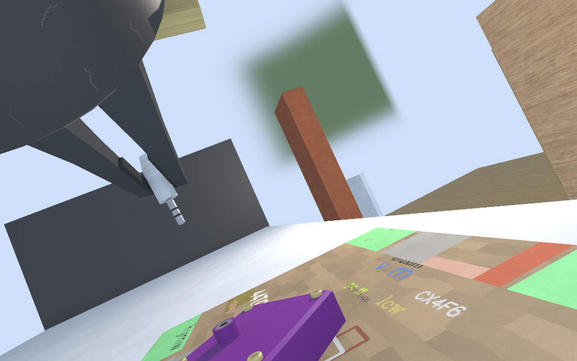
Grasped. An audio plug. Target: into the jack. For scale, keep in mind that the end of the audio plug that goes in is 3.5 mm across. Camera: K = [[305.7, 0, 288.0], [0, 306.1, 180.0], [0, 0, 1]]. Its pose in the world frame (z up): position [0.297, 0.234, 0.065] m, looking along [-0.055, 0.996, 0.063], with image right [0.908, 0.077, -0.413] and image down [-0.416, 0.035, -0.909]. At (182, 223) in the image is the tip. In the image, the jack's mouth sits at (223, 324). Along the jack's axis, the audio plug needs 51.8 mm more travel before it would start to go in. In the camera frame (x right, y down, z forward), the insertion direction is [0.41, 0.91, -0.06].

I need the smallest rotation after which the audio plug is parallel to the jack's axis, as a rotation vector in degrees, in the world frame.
[-1, 5, 0]

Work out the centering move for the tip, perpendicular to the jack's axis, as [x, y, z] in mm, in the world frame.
[0.5, -2.6, 0.0]

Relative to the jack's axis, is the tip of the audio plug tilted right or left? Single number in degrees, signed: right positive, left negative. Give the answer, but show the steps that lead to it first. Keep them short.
Tip at (182, 223)
30 mm back along its center line: (153, 171)
If it were straight, that would be at (158, 168)
The difference has a component of 5.9 px left
At about 2.15 px/mm, that's 5.9 / 2.15 = 2.7 mm
Its upper end leans asin(2.7 / 30) = 5° that way, so its tip points right
=> 5

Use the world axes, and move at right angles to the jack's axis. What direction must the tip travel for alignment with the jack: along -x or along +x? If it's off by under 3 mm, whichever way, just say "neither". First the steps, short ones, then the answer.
Move right ≈ -0.6 mm, along [0.91, 0.40, 0.00]
Move farther from the camera ≈ -2.6 mm, along [-0.40, 0.91, 0.00]
x: -0.6 × 0.91 + -2.6 × -0.4 = 0.5 mm
=> neither

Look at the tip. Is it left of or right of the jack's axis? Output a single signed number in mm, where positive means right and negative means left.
0.6

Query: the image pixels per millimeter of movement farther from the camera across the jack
0.5

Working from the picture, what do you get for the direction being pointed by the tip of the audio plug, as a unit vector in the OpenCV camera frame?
[0.50, 0.87, -0.05]

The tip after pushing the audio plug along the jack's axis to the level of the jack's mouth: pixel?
(224, 322)
